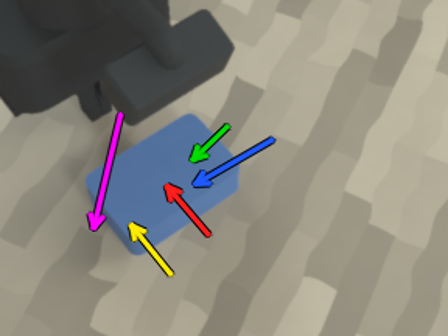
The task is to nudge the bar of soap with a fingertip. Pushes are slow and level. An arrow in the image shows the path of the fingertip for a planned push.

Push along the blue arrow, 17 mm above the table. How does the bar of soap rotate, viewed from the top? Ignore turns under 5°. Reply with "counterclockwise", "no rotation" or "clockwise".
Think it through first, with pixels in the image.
The push goes from [272, 139] to [195, 184].
In the image, it goes mostly left.
The center of mass is at [164, 182]. Projected to the push's height, it's at [163, 178].
The push's line passes below the center of mass.
Pushing left, below the center of mass, turns it clockwise.
Answer: clockwise
